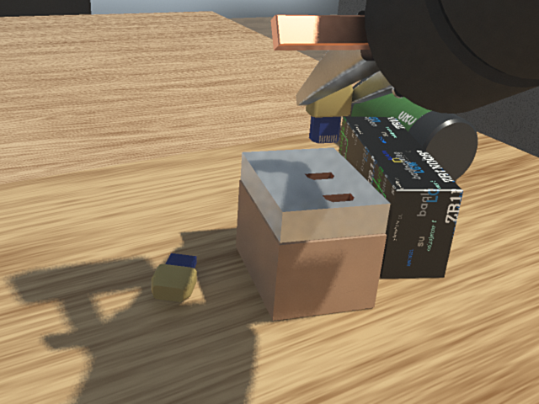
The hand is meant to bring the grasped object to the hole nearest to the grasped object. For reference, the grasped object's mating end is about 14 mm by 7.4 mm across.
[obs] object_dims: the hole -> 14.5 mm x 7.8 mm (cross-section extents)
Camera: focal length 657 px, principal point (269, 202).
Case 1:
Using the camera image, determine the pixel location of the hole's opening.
(320, 176)

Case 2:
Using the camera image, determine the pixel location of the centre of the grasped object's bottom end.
(324, 140)

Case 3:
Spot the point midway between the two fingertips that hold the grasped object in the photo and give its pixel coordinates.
(327, 99)

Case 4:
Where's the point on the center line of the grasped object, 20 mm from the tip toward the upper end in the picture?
(329, 101)

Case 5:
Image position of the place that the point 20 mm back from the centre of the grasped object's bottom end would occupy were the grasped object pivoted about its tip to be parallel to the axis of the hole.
(329, 101)

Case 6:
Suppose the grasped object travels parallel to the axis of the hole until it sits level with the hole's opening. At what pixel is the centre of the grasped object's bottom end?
(320, 176)

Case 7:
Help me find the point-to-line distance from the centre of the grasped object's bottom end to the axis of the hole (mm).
0.2 mm
